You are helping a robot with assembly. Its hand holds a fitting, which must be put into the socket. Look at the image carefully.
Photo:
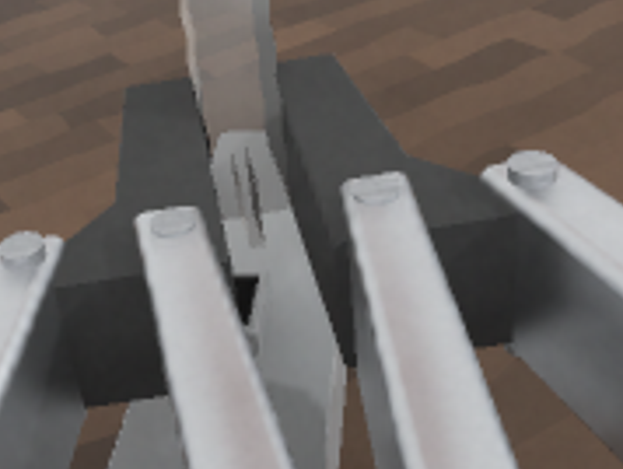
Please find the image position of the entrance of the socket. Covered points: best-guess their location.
(239, 299)
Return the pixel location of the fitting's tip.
(251, 229)
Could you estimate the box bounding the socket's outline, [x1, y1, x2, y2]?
[222, 276, 256, 323]
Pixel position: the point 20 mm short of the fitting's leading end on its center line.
(235, 103)
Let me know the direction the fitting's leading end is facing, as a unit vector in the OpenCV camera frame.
[0.16, 0.86, 0.48]
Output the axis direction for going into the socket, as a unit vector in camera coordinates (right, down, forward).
[0.16, 0.86, 0.48]
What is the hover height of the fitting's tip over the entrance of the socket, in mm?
10.1
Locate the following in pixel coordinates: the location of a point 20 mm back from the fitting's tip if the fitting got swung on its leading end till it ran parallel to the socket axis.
(235, 103)
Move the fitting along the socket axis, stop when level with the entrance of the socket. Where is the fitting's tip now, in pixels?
(259, 286)
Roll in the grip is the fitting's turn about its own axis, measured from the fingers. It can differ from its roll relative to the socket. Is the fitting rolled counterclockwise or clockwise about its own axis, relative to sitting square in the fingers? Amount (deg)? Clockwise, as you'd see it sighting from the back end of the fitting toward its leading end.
2° counterclockwise
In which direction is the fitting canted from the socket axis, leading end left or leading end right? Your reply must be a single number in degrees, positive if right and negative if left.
0
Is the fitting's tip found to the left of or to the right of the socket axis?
right
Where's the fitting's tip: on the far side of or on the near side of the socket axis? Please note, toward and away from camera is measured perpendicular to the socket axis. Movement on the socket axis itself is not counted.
far side
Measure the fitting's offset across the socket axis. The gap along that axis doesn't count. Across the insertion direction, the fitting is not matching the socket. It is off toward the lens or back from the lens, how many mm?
Back from the lens, 2.3 mm.
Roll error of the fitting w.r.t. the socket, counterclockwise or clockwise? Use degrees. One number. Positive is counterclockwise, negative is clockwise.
18
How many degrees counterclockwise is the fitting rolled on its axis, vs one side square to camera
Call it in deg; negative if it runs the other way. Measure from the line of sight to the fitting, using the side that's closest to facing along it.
6
